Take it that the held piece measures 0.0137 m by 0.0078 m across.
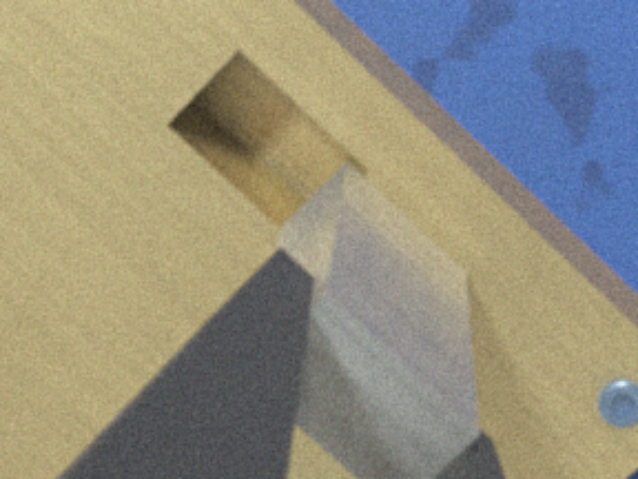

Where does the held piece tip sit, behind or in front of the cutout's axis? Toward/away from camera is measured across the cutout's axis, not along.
Behind
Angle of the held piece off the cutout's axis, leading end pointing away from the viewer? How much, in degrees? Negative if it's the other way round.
-0.6
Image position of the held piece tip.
(374,249)
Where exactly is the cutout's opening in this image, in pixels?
(268,148)
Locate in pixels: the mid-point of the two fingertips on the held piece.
(350,374)
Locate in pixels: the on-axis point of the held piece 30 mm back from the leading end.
(363,381)
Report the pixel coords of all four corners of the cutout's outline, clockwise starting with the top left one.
(238,49), (369,171), (297,244), (166,125)
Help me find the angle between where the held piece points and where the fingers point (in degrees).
0.0°
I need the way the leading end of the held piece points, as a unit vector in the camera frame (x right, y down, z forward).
[0.00, -0.30, 0.96]
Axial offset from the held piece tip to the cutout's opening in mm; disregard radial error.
Hard to tell when looking along the axis: probably 0 to 10 mm. A look from the side would help.
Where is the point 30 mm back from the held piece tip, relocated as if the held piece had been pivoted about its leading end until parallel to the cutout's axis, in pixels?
(366,377)
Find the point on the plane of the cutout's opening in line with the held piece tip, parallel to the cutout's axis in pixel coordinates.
(374,248)
